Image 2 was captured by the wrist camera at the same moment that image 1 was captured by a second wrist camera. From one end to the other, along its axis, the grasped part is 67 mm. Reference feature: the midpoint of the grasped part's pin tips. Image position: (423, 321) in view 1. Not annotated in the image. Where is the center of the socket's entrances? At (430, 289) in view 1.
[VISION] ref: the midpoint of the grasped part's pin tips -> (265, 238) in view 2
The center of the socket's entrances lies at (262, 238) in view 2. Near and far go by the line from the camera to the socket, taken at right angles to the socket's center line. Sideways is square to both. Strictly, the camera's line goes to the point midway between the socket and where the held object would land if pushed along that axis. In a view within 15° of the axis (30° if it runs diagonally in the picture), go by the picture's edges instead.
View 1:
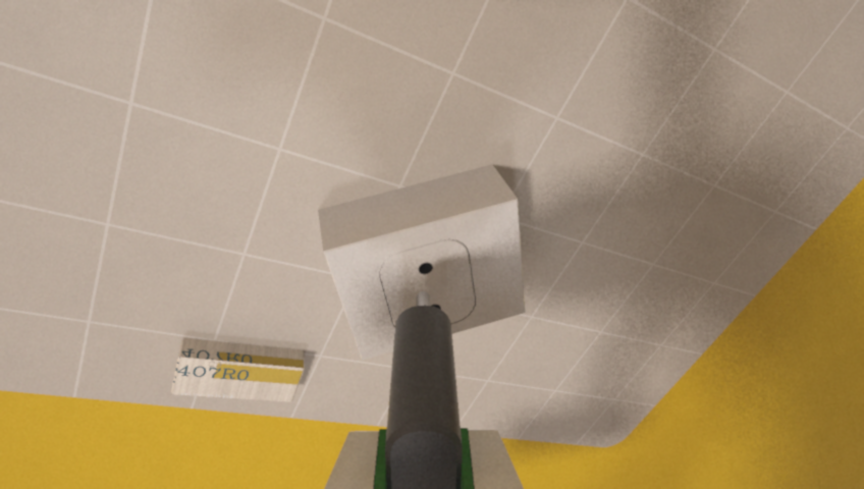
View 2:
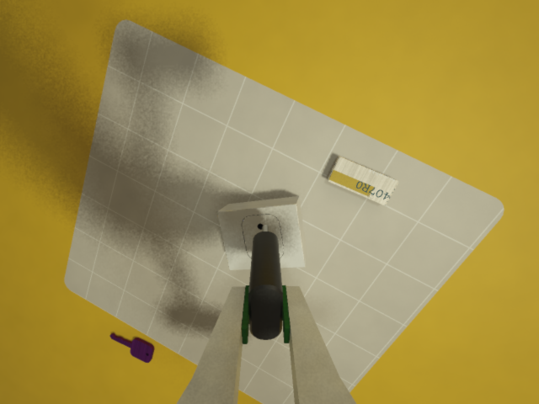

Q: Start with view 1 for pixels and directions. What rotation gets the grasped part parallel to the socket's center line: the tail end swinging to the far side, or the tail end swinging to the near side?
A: far side
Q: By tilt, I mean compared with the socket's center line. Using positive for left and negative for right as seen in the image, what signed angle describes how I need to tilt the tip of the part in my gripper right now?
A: 9.6°
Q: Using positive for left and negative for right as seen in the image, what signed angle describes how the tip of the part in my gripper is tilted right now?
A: -9.6°
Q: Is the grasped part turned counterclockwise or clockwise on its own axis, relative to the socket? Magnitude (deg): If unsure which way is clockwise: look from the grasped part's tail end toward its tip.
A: 10.6° clockwise
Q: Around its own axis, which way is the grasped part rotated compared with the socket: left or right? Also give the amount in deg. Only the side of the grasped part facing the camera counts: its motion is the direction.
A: 10.6° right
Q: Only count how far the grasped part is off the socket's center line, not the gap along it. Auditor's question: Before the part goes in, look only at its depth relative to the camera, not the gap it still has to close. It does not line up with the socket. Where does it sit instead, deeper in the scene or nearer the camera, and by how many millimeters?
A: Deeper in the scene, 3.2 mm
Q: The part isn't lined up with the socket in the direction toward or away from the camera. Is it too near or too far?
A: Too far
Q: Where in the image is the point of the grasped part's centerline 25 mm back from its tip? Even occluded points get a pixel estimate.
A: (423, 369)
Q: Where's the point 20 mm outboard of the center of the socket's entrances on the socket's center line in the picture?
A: (444, 329)
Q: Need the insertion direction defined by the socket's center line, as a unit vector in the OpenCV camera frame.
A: [-0.24, -0.56, 0.79]
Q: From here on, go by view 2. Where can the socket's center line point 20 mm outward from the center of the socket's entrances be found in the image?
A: (255, 249)
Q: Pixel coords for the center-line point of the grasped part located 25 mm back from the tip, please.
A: (265, 260)
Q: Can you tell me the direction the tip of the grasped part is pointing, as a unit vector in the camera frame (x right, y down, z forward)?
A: [-0.02, -0.42, 0.91]
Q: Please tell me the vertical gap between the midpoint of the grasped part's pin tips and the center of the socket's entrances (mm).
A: 10.1
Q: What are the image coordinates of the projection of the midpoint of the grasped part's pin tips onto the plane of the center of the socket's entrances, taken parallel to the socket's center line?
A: (268, 233)
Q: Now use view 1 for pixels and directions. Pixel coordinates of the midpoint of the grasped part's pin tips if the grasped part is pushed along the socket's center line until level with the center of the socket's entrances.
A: (416, 301)
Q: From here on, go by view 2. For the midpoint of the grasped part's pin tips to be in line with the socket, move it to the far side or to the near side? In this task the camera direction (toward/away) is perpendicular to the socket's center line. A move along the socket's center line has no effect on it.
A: far side
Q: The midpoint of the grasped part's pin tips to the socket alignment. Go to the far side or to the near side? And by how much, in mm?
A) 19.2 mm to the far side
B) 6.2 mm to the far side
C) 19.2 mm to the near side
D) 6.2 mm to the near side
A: B
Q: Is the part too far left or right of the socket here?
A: right
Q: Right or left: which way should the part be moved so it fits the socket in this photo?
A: left
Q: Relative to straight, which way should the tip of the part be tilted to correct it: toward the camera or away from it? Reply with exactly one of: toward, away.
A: away
